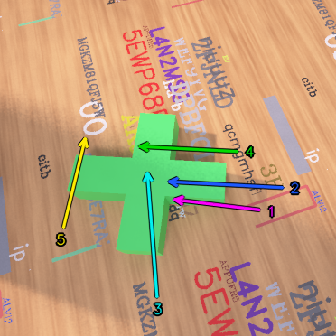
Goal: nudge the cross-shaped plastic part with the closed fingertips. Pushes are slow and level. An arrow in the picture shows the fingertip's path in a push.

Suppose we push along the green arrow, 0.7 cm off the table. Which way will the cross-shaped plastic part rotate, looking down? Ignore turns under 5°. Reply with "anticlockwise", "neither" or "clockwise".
anticlockwise
